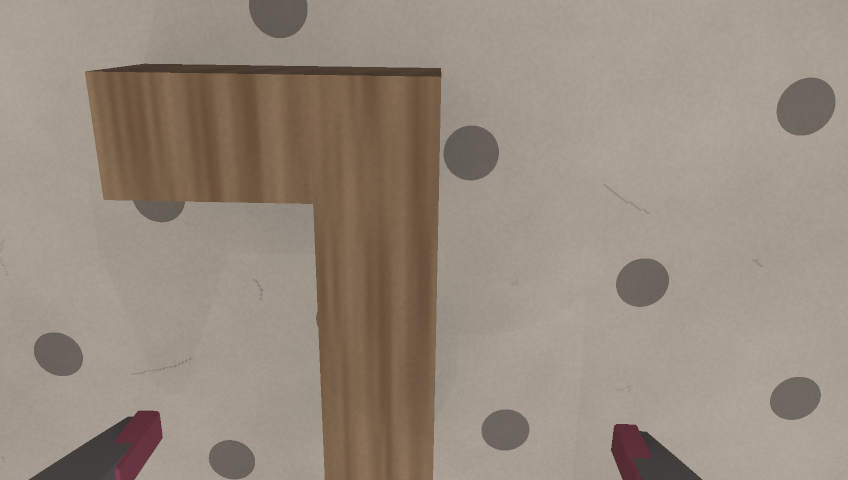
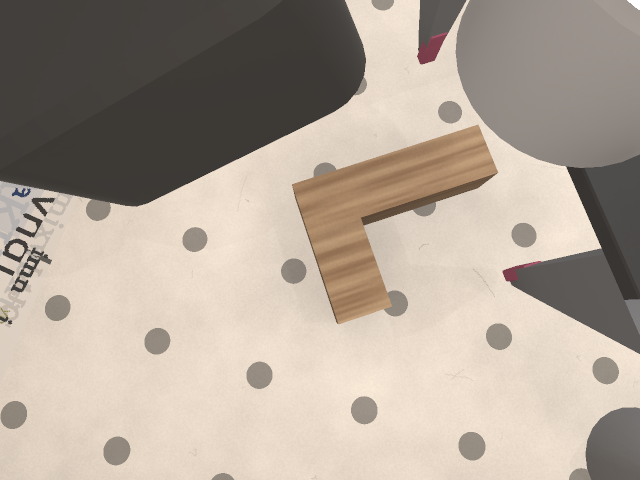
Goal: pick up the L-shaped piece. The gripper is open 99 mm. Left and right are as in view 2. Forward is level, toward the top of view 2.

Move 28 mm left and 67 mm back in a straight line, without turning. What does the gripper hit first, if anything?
The L-shaped piece
